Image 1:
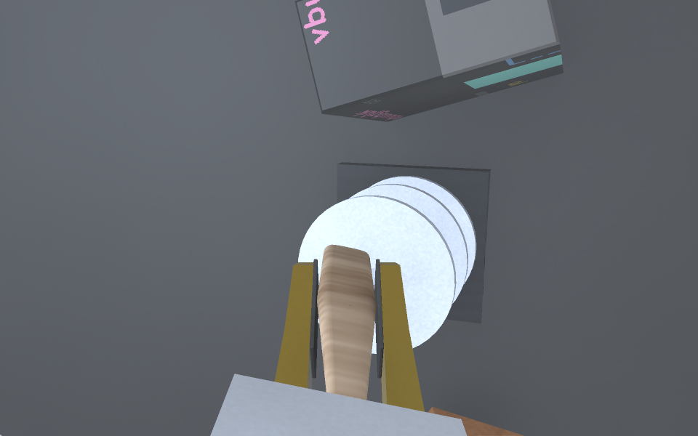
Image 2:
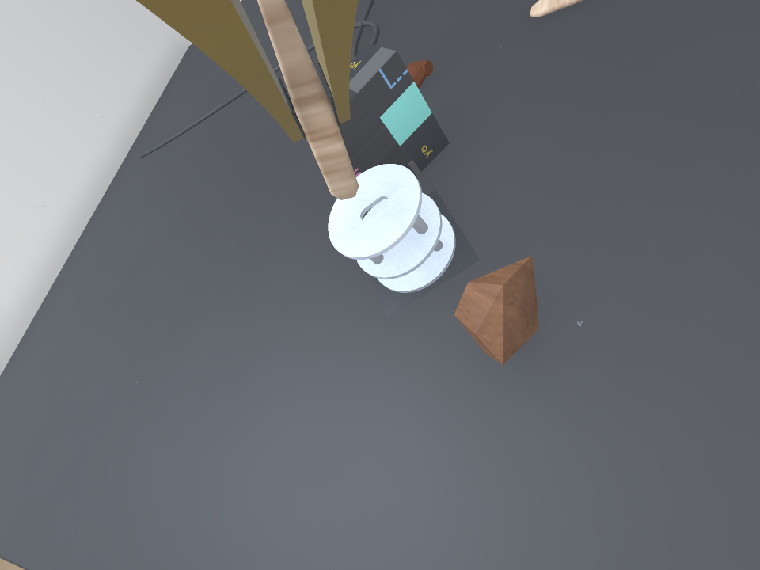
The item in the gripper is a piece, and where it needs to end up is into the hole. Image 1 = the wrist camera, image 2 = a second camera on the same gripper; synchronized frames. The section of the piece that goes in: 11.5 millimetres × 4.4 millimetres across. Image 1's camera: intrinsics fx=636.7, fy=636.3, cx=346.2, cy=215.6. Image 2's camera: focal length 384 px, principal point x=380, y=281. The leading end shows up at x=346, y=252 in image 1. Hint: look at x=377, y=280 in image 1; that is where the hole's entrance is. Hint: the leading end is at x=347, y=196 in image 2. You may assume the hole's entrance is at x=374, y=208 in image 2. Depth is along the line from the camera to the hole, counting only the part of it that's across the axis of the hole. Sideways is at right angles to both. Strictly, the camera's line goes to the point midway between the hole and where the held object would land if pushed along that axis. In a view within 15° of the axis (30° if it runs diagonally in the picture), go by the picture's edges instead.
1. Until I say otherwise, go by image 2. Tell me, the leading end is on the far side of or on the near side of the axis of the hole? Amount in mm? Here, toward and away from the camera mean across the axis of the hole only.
Far side, 10 mm
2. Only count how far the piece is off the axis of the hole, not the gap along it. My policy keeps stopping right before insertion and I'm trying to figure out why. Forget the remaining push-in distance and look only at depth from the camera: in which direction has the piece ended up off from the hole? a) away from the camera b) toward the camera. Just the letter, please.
a
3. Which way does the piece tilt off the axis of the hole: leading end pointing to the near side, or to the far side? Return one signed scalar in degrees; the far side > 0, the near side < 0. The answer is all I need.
+4
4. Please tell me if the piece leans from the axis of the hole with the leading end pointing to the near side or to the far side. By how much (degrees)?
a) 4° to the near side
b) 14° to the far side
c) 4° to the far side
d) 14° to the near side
c
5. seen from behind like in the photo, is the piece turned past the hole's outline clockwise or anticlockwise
clockwise
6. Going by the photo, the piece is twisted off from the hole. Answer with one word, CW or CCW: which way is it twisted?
CW
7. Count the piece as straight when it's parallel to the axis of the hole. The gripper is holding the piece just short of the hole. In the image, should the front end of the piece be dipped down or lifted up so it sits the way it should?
up
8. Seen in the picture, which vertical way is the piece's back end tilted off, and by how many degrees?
Up, 19°
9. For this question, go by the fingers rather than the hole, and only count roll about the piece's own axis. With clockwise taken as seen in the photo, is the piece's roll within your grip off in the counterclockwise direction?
No
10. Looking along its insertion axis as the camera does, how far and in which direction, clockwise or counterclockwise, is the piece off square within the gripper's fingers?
It's 12° clockwise off square in the fingers.
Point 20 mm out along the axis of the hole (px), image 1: x=352, y=306
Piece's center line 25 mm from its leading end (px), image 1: x=346, y=282
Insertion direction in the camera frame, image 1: [0.33, -0.20, 0.92]
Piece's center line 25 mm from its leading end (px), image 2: x=326, y=143
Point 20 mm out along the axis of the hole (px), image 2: x=344, y=178
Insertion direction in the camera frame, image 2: [0.51, 0.38, 0.77]
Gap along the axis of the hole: 6 mm
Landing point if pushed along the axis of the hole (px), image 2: x=355, y=204
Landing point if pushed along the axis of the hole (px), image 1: x=354, y=246
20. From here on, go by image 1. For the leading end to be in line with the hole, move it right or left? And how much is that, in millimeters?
Right, 6 mm
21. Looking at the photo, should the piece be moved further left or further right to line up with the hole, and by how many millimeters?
Further right, 6 mm
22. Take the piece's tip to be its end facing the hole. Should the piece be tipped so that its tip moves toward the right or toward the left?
Its tip should move toward the right.
